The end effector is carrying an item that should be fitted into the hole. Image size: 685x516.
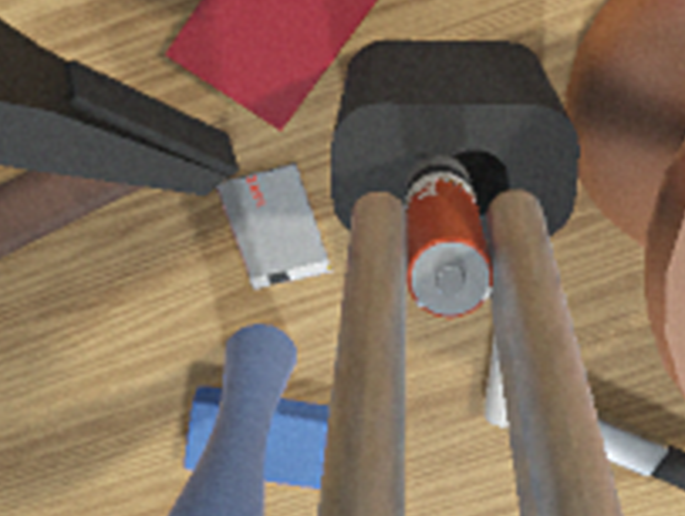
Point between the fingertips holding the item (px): [446, 237]
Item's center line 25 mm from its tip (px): [443, 226]
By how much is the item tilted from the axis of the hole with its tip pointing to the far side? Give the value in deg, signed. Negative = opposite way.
7
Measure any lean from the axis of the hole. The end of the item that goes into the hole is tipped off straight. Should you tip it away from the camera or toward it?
toward
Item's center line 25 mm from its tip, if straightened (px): [442, 240]
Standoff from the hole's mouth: 6 mm
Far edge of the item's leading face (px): [442, 217]
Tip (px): [437, 186]
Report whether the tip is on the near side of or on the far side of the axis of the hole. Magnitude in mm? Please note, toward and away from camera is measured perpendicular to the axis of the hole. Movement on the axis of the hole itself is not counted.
3 mm to the near side
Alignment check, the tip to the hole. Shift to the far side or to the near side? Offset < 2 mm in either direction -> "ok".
Far side
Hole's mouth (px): [473, 183]
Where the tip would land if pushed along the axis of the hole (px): [436, 175]
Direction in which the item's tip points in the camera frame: [-0.03, -0.24, 0.97]
